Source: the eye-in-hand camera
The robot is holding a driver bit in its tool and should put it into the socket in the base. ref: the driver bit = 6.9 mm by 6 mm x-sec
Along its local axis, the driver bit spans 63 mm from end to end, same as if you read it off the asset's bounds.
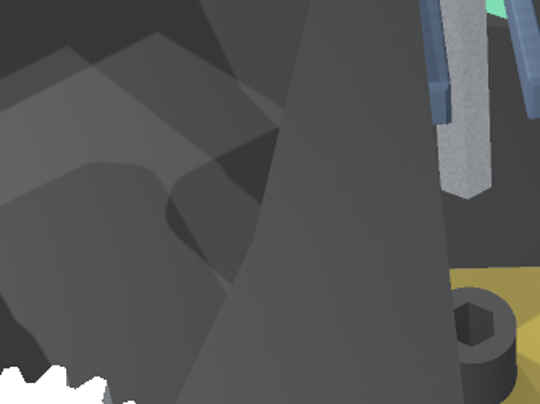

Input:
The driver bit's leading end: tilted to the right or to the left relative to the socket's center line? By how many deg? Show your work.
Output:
Leading end at (465, 180)
20 mm back along its center line: (459, 51)
If it were straight, that would be at (461, 48)
The difference has a component of 1.8 px to the left
At about 8.92 px/mm, that's 1.8 / 8.92 = 0.2 mm
Its top leans asin(0.2 / 20) = 1° that way, so its leading end points to the right
=> 1° right
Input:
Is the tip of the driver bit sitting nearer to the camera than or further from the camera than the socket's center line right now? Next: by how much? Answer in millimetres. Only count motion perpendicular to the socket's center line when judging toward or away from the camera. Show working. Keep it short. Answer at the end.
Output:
Leading end at (465, 180), socket at (470, 324)
Gap along the axis ≈ 28.4 mm
Pushed straight in, it lands at (470, 340)
Its miss has a component of 16.1 px nearer to the camera
Scale that way ≈ 6.35 px/mm
Offset = 16.1 / 6.35 = 2.5 mm
=> 2.5 mm nearer
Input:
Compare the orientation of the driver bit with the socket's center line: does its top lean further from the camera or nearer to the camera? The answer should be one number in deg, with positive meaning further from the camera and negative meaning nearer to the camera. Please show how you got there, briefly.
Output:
If it were straight, the driver bit would be seen about 45° from end-on
It's seen about 44° from end-on
Its top leans 45 - 44 = 1° nearer to the camera, so its leading end points further from the camera
=> -1
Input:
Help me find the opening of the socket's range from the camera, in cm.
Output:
18.0 cm
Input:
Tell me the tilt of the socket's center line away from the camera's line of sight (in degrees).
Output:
39
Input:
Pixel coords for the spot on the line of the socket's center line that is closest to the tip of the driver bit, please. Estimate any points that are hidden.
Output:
(465, 164)
